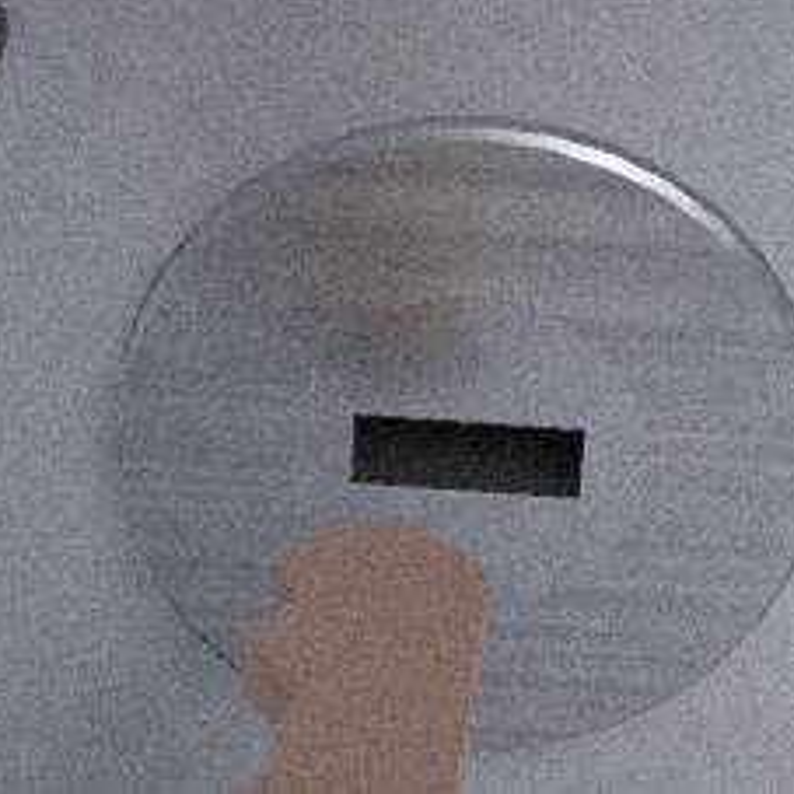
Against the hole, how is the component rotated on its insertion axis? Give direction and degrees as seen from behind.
Anticlockwise 2°
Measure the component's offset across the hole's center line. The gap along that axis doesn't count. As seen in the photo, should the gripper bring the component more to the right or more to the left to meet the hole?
It should bring it more to the right.
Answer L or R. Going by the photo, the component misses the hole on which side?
L
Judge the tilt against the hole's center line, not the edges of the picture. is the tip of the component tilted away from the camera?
yes
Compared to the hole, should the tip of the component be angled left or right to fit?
Left.
